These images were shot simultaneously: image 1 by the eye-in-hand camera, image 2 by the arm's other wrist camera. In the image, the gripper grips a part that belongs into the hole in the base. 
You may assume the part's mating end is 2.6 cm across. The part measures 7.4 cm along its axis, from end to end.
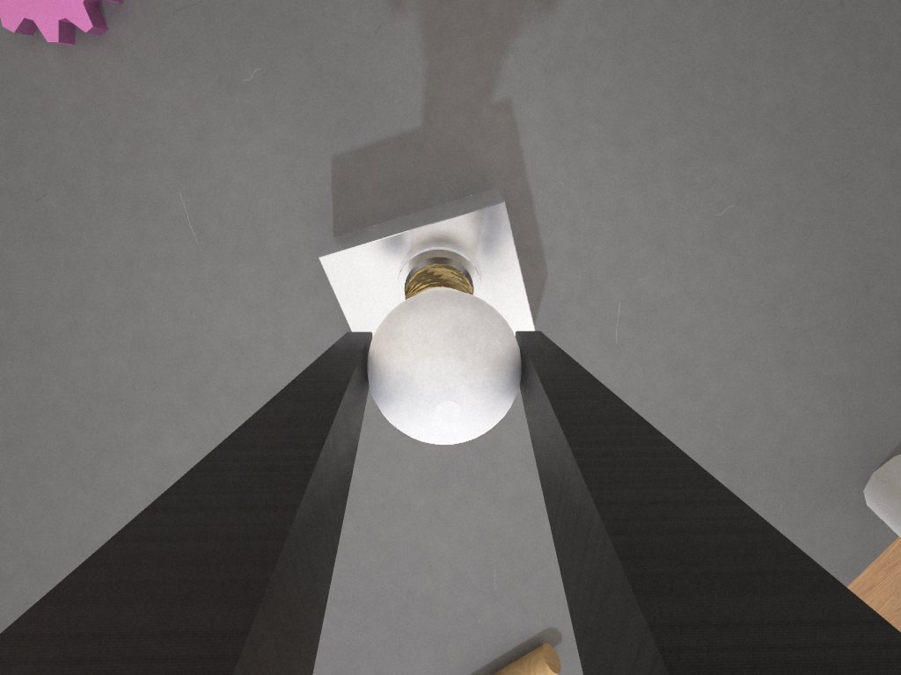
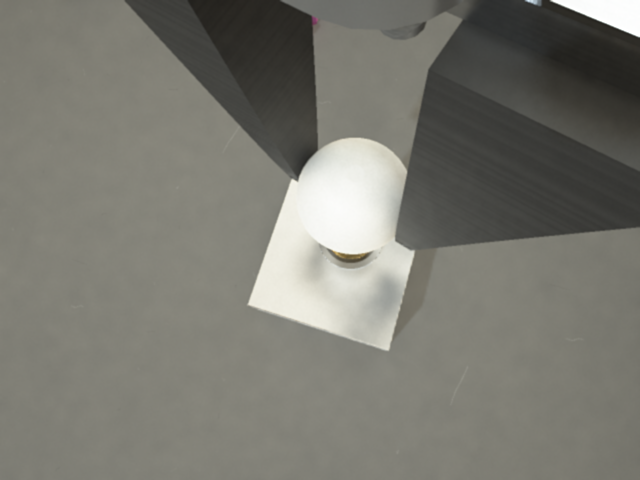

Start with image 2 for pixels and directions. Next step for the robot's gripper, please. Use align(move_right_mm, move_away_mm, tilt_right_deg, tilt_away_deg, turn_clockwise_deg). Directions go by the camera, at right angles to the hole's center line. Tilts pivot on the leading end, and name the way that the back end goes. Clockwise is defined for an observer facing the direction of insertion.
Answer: align(0.0, 0.0, -2, 1, 0)
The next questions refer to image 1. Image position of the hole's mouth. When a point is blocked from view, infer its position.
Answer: [439, 290]
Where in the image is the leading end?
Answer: [439, 294]
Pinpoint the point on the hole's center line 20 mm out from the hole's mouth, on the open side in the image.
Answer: [438, 311]
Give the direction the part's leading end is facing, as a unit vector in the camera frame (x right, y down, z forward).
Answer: [-0.05, -0.45, 0.89]
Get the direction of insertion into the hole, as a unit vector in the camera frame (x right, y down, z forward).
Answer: [-0.02, -0.46, 0.89]
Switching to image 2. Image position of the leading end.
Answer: [350, 234]
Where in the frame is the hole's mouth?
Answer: [350, 237]
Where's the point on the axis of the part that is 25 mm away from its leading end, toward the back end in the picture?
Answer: [351, 219]
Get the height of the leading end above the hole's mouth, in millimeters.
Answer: 4
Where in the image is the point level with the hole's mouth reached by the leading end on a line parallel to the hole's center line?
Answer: [350, 237]
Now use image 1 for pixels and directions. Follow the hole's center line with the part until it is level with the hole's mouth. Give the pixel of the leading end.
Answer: [439, 290]
